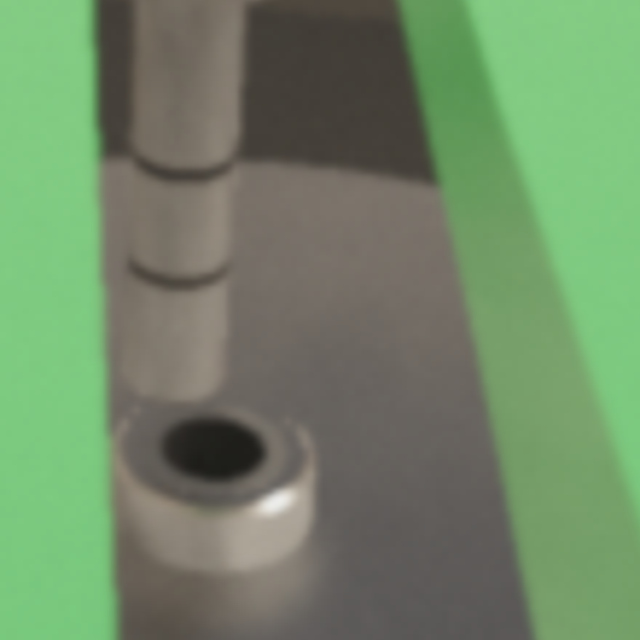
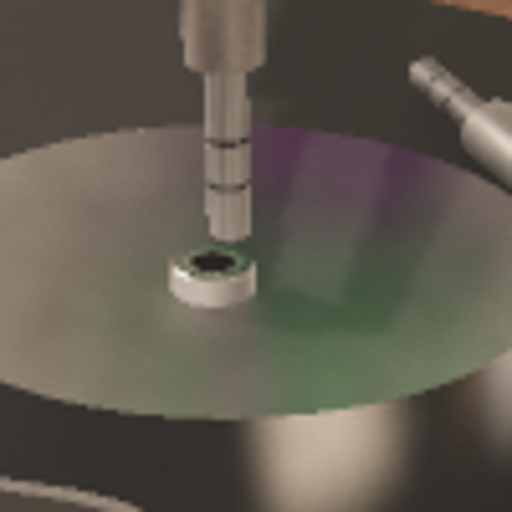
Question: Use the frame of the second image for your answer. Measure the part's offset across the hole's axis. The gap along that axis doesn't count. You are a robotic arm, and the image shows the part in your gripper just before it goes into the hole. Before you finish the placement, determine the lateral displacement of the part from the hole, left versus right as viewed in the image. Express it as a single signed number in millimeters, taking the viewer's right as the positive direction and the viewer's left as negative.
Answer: +2.7 mm
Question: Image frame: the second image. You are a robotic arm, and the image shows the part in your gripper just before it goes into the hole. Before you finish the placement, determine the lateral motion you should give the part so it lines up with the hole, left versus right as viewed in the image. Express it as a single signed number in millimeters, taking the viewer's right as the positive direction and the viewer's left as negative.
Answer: -2.7 mm
